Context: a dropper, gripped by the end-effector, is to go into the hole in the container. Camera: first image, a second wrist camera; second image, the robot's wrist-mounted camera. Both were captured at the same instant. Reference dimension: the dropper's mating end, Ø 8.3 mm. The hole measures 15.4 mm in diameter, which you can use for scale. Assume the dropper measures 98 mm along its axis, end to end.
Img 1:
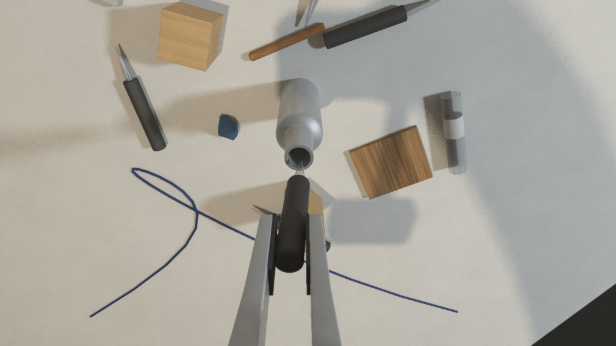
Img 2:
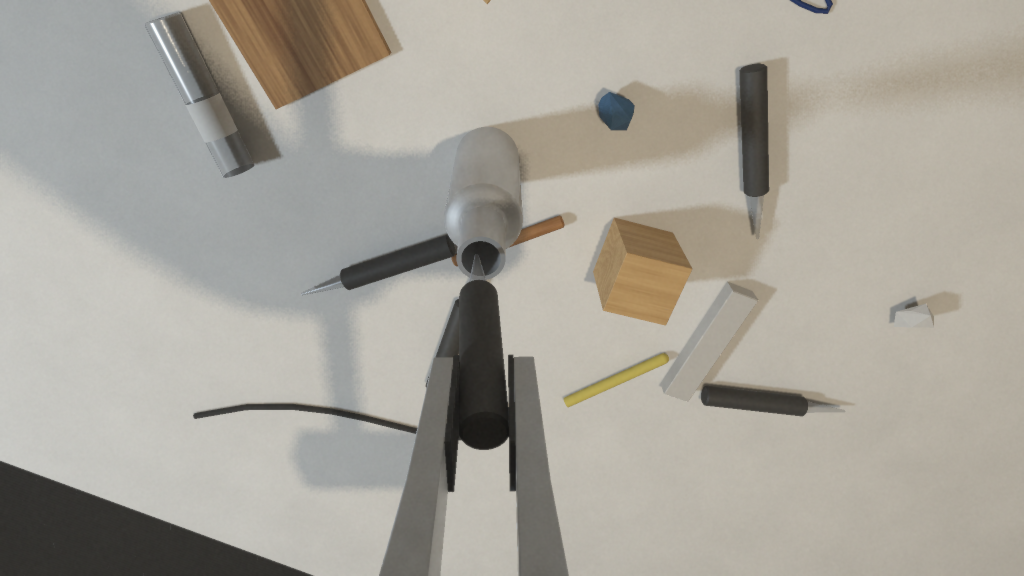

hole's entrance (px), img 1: (299, 157)
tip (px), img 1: (301, 161)
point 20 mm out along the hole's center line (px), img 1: (298, 173)
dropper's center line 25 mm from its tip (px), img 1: (299, 180)
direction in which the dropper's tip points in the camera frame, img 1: [0.05, -0.47, 0.88]
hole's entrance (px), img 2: (481, 258)
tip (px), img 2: (476, 255)
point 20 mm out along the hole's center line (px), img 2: (479, 283)
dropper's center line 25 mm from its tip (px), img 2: (478, 289)
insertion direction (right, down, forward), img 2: [0.00, -0.49, 0.87]
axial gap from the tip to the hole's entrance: 2 mm
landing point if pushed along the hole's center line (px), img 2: (476, 254)
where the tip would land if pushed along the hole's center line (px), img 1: (301, 160)

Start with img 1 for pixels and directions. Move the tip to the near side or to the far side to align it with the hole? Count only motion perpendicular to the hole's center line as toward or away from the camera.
near side

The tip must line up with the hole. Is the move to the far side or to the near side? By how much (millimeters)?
near side, 2 mm

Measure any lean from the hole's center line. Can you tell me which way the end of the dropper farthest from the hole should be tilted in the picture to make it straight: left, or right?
Right

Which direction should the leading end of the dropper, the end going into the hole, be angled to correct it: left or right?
left

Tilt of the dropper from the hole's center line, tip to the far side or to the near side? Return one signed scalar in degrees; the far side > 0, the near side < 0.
+1

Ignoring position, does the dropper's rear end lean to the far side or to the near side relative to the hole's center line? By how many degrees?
near side, 1°
